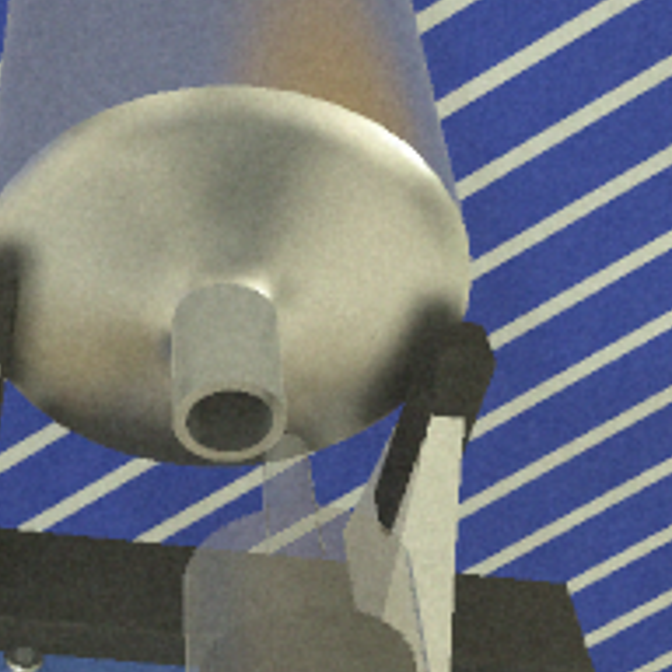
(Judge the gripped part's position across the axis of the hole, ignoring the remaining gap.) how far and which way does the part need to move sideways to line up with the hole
5.5 mm left

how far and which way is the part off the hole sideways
5.5 mm right
